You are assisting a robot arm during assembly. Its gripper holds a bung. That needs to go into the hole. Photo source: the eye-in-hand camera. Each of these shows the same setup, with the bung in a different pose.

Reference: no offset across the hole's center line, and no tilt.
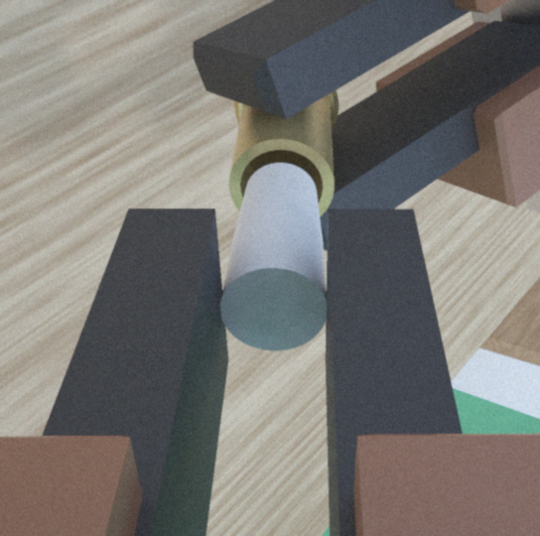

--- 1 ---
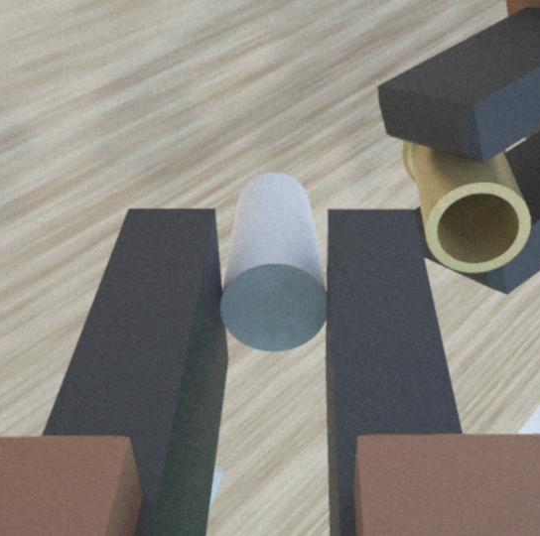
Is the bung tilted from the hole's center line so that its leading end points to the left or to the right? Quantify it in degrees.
5.1° left

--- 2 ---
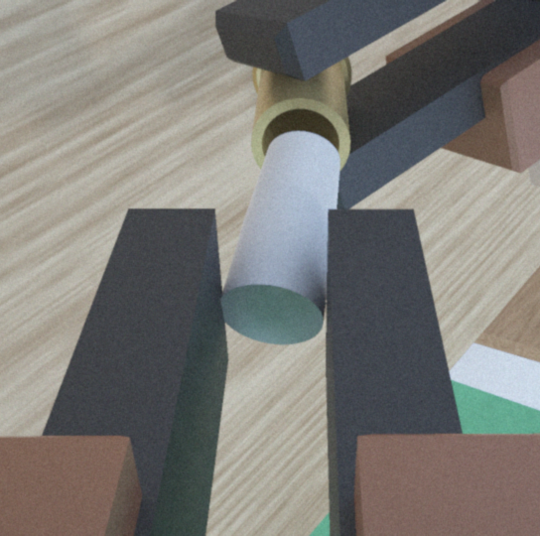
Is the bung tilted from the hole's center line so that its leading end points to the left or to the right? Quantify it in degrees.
7.6° right

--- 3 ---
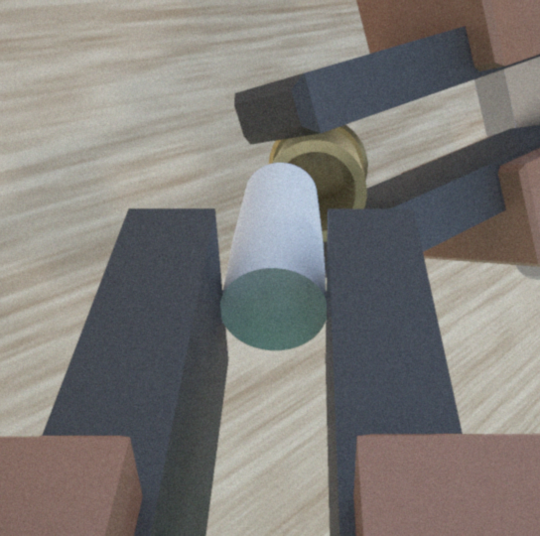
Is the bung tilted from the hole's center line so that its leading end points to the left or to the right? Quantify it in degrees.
1.3° left

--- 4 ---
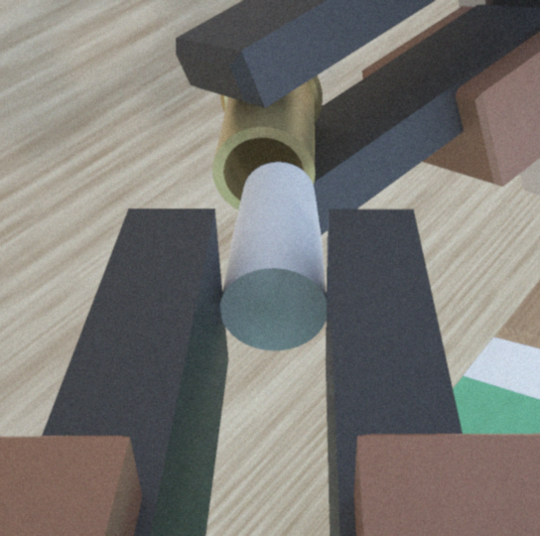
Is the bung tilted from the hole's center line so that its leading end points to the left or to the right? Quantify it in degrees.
0.7° left

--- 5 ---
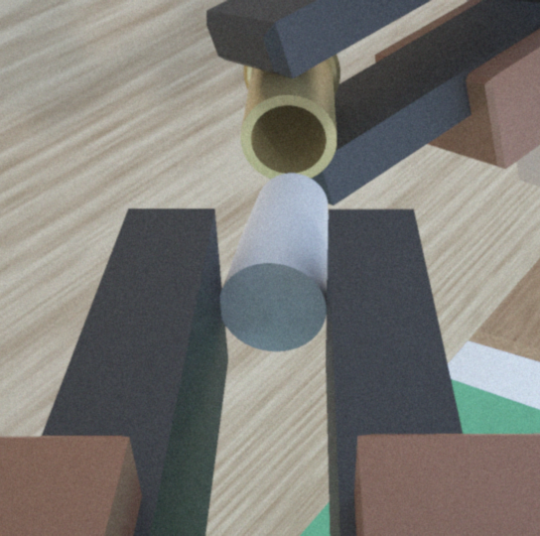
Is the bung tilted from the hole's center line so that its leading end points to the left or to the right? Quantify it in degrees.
4.1° right
